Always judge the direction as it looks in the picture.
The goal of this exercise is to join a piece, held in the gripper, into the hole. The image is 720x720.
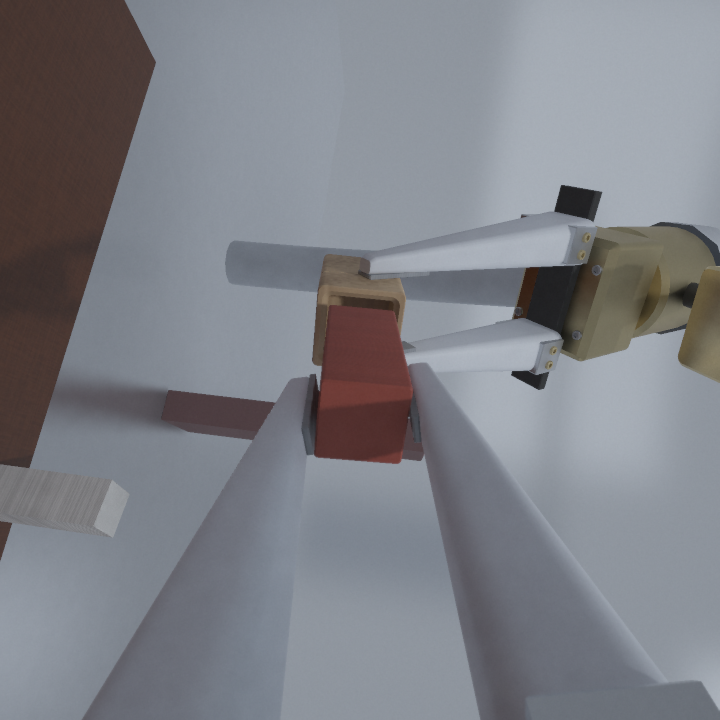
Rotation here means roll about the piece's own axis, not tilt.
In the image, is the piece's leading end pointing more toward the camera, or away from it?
Away
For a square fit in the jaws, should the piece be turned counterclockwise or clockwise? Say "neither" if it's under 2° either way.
Counterclockwise
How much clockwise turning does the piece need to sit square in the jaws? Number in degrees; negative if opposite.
-14
